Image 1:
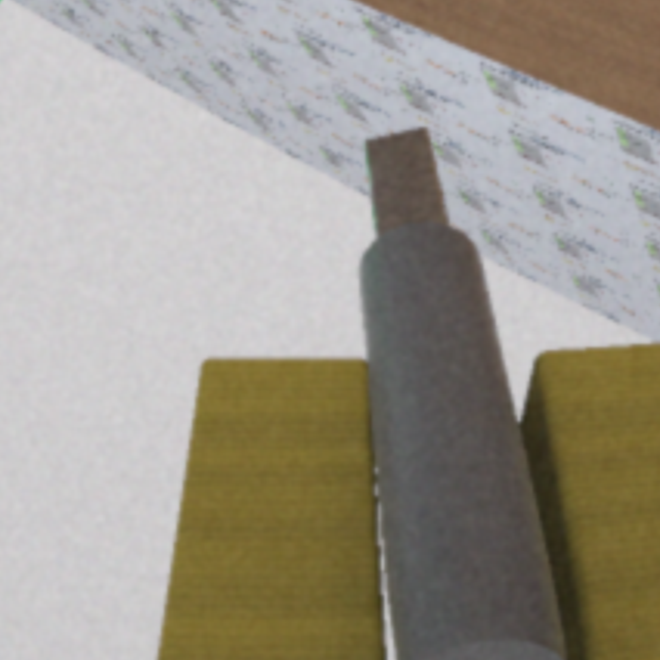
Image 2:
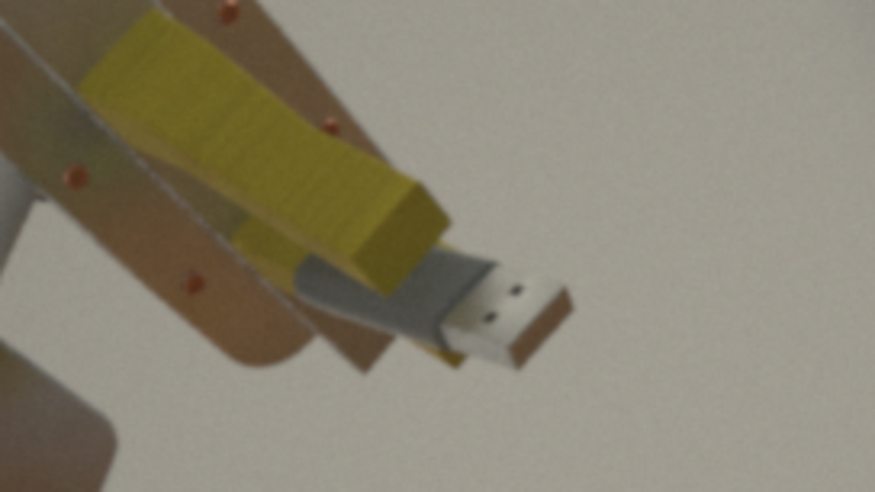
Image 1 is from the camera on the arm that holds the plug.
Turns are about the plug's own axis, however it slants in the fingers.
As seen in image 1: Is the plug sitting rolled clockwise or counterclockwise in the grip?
Counterclockwise
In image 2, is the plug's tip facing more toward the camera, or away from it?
Toward
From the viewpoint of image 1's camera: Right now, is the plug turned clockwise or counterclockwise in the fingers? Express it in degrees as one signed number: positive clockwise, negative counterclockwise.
-14
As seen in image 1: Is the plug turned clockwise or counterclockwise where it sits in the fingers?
Counterclockwise
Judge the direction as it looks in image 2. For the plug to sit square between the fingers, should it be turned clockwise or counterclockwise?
Counterclockwise
